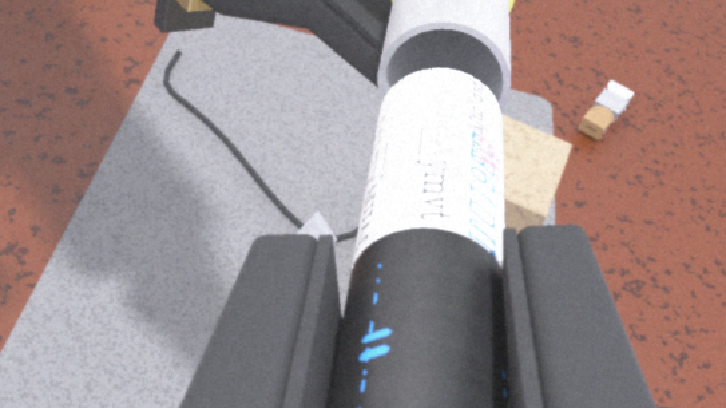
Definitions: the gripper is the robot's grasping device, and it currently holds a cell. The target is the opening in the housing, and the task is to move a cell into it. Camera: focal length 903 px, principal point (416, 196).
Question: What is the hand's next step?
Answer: It's lined up and straight, so push it straight in.
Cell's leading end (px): (440, 121)
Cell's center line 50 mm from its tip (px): (420, 373)
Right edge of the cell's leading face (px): (501, 126)
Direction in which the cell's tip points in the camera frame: [0.06, -0.60, 0.80]
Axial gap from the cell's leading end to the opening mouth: 11.7 mm
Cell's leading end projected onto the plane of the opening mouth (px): (443, 82)
